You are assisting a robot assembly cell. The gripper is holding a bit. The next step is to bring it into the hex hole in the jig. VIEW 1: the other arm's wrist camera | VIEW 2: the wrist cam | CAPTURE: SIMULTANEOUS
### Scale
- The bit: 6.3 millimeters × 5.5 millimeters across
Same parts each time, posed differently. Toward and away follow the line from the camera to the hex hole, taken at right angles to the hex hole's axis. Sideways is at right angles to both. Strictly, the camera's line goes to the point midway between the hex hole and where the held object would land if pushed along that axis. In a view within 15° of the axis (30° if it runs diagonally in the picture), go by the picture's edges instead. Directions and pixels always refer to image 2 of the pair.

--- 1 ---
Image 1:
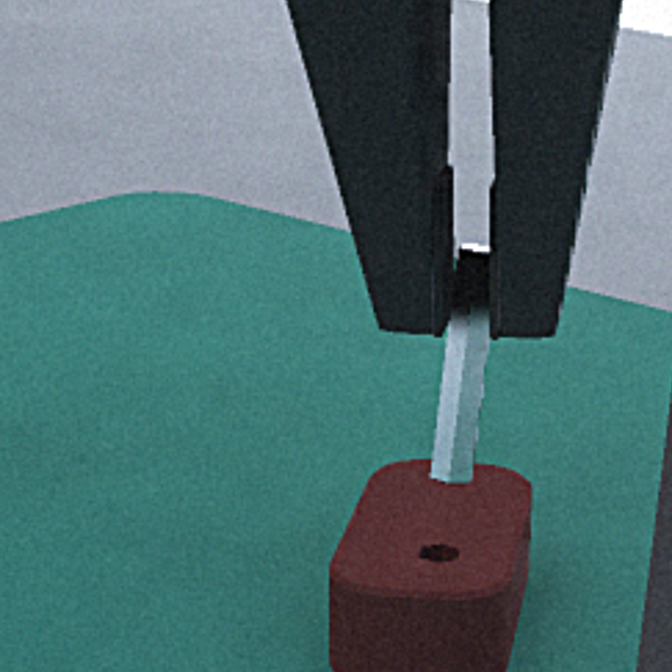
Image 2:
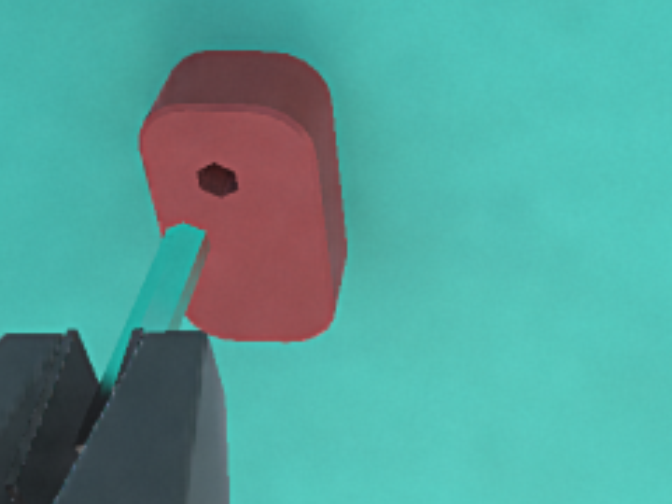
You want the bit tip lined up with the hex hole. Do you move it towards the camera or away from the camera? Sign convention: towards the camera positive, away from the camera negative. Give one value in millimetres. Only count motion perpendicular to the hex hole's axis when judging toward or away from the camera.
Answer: 1.4

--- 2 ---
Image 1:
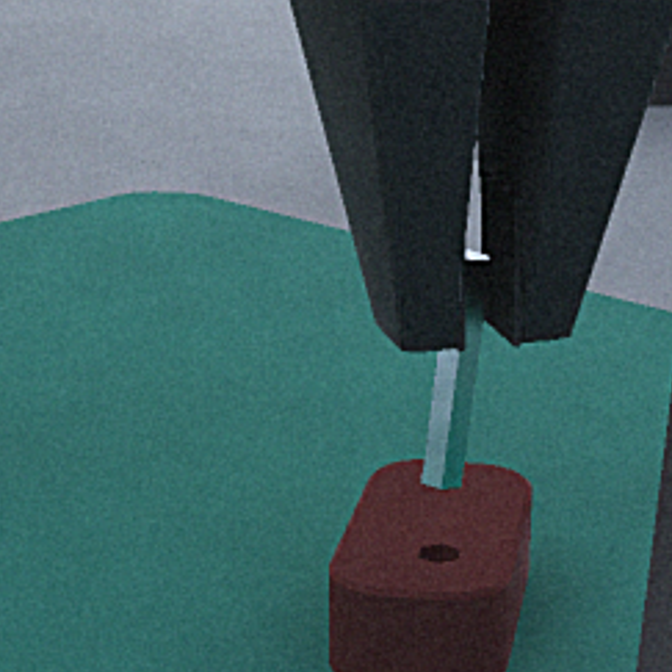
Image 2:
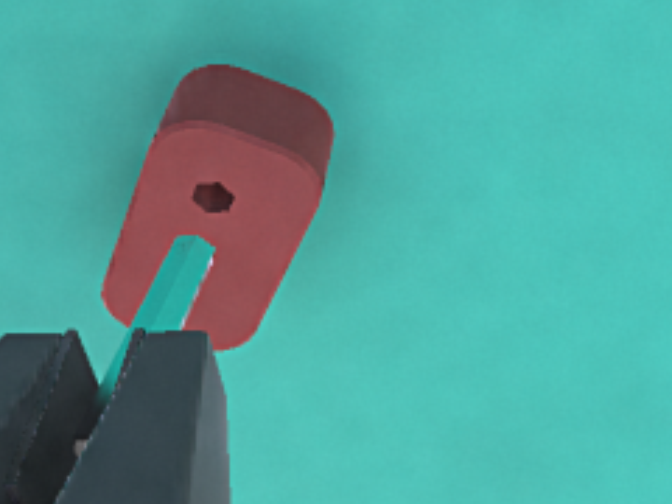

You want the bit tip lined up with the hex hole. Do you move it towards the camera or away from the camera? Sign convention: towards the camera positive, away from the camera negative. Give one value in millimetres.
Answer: -0.1
